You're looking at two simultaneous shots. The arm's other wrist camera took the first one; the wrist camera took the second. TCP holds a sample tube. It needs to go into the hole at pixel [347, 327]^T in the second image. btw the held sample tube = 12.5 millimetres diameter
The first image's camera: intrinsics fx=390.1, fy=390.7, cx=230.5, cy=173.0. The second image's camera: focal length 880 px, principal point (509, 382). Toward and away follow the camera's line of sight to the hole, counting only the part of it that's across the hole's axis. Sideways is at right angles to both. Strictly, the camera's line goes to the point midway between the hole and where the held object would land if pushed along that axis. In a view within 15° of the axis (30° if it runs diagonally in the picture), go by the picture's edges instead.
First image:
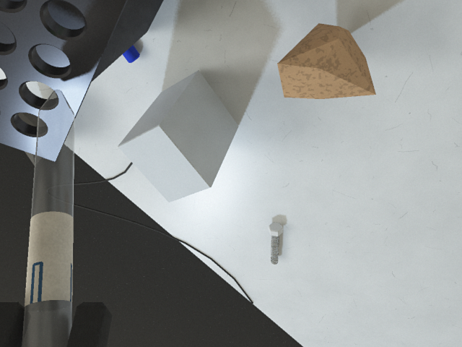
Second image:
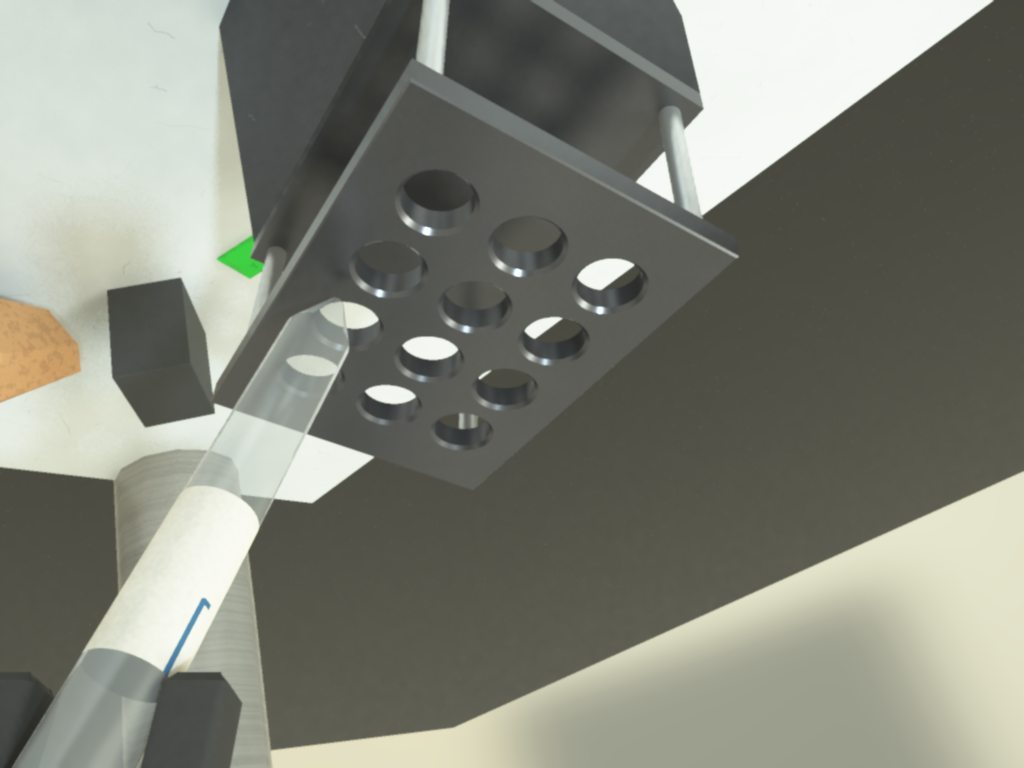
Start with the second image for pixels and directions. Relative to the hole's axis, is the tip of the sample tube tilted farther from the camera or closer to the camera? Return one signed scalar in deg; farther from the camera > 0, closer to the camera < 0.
+7

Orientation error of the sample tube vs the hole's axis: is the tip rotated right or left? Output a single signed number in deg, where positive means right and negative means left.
+13

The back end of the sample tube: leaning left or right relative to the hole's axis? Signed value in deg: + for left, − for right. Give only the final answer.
+13

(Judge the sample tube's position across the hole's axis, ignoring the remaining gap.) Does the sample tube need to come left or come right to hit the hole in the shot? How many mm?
Right, 3 mm

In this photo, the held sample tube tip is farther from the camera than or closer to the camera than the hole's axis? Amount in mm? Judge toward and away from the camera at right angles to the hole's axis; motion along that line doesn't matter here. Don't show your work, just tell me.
11 mm closer

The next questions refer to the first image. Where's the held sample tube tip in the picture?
(57, 92)

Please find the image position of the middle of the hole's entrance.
(50, 61)

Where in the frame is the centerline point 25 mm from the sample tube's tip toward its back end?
(55, 145)

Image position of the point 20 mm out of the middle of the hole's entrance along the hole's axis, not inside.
(33, 96)

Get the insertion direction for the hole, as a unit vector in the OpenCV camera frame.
[0.00, -0.78, 0.63]

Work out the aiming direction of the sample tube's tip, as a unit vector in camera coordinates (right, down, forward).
[-0.18, -0.86, 0.48]

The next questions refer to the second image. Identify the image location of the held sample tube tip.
(336, 304)

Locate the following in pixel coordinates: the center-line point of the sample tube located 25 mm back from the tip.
(289, 387)

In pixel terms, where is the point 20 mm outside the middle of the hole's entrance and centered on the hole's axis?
(335, 403)

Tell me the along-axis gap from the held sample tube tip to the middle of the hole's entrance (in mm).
4

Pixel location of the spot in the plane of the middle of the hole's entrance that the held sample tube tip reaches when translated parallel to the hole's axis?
(338, 289)

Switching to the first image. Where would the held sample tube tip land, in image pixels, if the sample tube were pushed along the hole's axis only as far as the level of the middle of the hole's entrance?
(60, 85)

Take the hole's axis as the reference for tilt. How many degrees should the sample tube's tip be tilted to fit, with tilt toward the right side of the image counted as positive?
14°

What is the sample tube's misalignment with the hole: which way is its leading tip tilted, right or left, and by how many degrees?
Left, 14 degrees

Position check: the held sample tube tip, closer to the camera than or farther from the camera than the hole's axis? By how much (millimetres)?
9 mm farther
